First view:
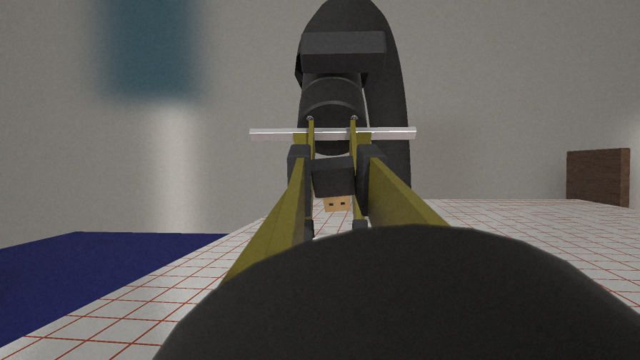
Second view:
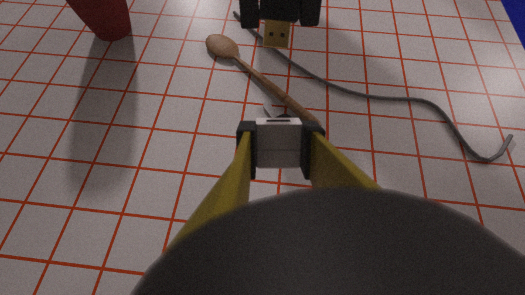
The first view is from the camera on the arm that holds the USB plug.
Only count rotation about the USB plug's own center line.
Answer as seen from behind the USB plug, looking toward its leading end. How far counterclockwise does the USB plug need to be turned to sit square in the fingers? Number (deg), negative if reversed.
0
